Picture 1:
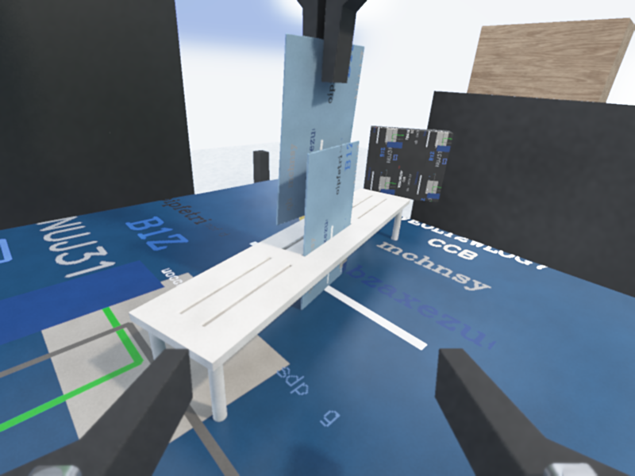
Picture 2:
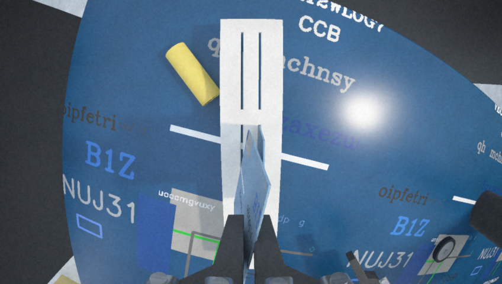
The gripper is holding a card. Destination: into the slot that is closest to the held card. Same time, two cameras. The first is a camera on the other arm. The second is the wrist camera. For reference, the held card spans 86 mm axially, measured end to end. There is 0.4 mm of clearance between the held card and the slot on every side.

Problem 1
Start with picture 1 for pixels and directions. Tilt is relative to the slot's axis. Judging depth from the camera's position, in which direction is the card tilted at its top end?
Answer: Toward the camera's position
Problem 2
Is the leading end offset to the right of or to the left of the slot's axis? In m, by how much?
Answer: Left, 0.0003 m
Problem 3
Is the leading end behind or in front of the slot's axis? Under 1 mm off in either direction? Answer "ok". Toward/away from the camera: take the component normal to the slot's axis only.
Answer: ok
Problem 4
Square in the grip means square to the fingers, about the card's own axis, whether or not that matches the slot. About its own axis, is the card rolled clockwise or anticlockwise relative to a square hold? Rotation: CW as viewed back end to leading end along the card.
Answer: Clockwise
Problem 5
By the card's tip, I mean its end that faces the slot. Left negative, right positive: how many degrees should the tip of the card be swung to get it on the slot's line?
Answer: 2.6°
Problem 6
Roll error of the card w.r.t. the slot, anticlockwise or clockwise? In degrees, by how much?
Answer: Clockwise, 11.0°
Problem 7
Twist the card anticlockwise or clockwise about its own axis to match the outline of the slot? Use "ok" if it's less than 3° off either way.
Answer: Anticlockwise
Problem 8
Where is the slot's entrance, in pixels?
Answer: [311, 232]
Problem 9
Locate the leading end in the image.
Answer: [312, 212]
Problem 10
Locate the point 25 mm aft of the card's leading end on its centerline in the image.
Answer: [316, 170]
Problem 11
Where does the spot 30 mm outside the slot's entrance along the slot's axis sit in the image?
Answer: [314, 182]
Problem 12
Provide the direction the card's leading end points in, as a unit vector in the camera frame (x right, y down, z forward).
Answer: [-0.10, 0.87, 0.48]
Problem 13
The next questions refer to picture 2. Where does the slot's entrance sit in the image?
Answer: [242, 162]
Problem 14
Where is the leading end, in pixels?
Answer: [241, 168]
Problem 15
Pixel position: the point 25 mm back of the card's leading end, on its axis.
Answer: [242, 183]
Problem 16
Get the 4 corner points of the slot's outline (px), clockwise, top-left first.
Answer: [240, 125], [243, 126], [243, 195], [241, 195]
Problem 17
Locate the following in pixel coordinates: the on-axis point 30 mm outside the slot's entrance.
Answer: [240, 177]
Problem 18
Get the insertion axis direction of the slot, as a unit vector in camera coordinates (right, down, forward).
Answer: [-0.01, -0.21, 0.98]
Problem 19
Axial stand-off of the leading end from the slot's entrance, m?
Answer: 0.0123 m
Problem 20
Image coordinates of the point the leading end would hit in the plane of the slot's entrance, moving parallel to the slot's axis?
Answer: [241, 162]
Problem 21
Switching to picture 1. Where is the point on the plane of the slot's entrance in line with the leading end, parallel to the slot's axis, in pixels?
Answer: [310, 232]
